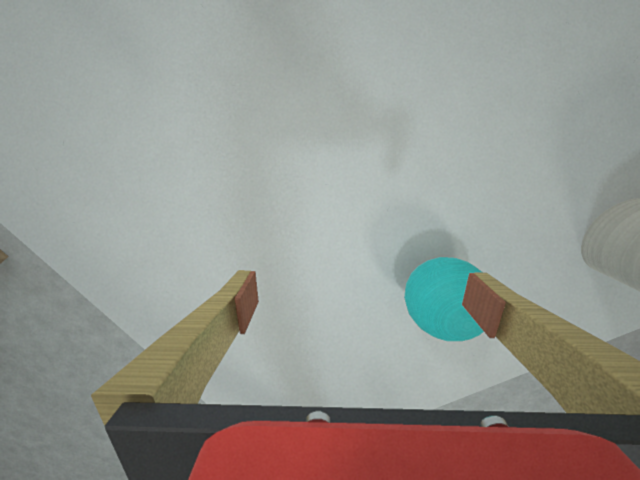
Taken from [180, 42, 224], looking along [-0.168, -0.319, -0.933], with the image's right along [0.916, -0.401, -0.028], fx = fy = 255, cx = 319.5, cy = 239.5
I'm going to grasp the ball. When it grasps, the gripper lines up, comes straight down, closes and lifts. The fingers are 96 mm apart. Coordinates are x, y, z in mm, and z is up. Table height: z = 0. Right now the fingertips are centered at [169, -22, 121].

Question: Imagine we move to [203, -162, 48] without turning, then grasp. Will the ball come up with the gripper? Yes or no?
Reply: No

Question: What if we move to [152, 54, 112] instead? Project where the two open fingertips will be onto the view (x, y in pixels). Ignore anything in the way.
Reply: [138, 142] and [370, 142]

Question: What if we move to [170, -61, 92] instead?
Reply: [300, 311] and [456, 313]

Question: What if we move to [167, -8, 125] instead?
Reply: [235, 268] and [458, 270]

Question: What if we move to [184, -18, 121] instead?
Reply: [281, 267] and [495, 270]
